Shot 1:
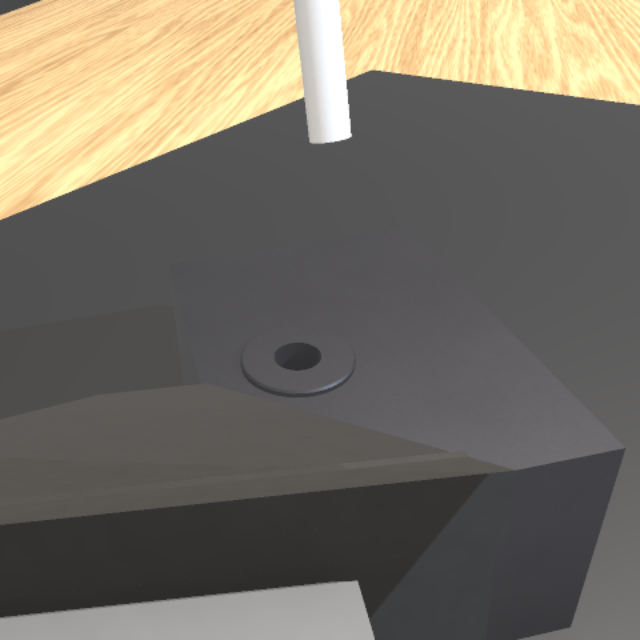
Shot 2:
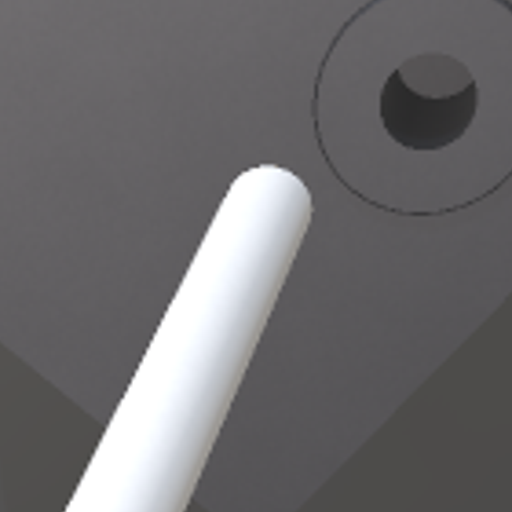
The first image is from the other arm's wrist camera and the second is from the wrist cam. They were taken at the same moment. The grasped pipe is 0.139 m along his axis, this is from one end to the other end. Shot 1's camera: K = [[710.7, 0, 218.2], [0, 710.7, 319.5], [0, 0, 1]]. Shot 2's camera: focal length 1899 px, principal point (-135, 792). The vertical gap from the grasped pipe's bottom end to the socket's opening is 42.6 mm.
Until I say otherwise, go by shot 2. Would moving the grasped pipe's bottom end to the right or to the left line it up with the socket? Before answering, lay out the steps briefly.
Tip at (268, 208), socket at (428, 102)
Gap along the axis ≈ 42.6 mm
Pushed straight in, it lands at (318, 99)
Its miss has a component of 109.4 px to the left
Scale that way ≈ 9.73 px/mm
Offset = 109.4 / 9.73 = 11.2 mm
Answer: right
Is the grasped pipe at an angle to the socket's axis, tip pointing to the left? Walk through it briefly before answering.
Tip at (268, 208)
30 mm back along its center line: (187, 381)
If it were straight, that would be at (218, 316)
The difference has a component of 26.1 px to the left
At about 13.15 px/mm, that's 26.1 / 13.15 = 2.0 mm
Its tail end leans asin(2.0 / 30) = 4° that way, so its tip points to the right
Answer: no
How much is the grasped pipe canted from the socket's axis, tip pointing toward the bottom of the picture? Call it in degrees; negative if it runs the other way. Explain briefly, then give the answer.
Tip at (268, 208)
30 mm back along its center line: (187, 381)
If it were straight, that would be at (218, 316)
The difference has a component of 70.4 px toward the bottom of the picture
At about 12.71 px/mm, that's 70.4 / 12.71 = 5.5 mm
Its tail end leans asin(5.5 / 30) = 11° that way, so its tip points toward the top of the picture
Answer: -11
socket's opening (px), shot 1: (297, 356)
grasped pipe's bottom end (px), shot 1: (330, 138)
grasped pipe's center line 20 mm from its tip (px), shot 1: (318, 22)
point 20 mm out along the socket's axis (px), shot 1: (295, 271)
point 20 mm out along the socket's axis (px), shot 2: (416, 149)
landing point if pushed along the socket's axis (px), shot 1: (329, 331)
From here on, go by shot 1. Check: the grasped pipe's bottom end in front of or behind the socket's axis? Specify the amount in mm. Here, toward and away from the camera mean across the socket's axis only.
behind, 9.0 mm
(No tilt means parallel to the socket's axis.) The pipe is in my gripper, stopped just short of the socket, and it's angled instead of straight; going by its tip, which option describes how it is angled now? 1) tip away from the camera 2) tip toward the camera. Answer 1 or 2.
2
